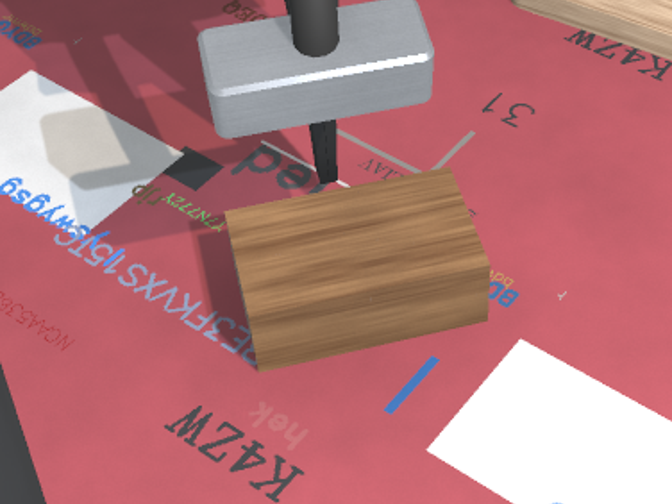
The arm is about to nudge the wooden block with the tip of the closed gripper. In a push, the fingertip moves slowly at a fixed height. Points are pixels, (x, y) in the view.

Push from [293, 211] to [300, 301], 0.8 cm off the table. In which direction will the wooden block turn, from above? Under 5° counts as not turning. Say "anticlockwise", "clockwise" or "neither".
anticlockwise
